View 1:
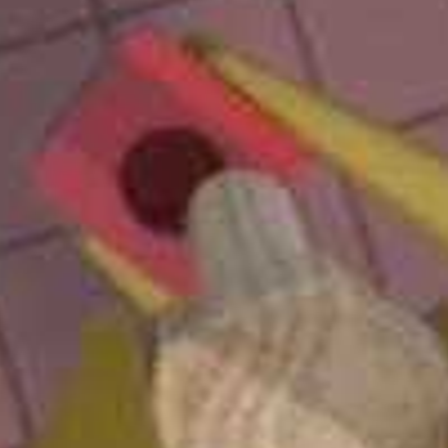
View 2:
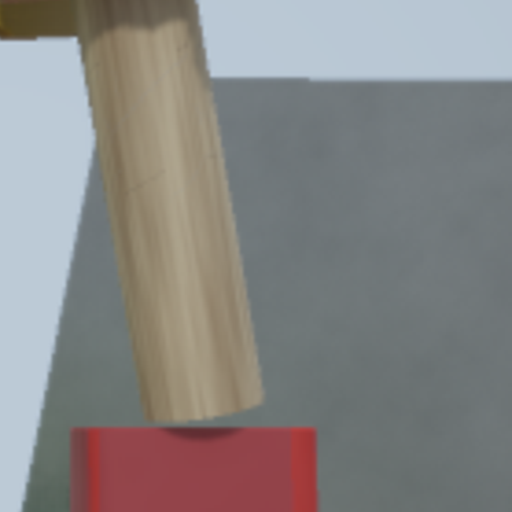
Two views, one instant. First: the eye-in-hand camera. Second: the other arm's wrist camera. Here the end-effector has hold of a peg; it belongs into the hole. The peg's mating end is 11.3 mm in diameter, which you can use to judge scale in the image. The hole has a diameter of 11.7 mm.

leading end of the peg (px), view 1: [239, 219]
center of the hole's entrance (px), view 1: [173, 181]
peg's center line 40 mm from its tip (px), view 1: [285, 392]
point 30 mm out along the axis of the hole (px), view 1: [188, 217]
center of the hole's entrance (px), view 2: [179, 427]
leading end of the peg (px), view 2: [203, 408]
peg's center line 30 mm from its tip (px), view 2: [149, 91]
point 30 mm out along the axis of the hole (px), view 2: [175, 130]
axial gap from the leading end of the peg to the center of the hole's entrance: 1.7 mm
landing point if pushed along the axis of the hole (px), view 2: [203, 426]
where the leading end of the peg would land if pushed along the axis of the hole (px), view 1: [238, 217]
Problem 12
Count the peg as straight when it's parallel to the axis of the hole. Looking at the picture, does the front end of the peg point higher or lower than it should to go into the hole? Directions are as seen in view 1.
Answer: higher
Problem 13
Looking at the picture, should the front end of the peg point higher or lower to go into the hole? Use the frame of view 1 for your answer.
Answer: lower
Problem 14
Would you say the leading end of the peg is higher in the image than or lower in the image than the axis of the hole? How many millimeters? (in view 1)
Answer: lower, 3.9 mm
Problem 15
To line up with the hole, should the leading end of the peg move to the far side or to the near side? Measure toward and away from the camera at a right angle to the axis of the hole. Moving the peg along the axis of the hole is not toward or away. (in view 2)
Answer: far side
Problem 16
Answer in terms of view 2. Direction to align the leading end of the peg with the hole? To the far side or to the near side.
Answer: far side
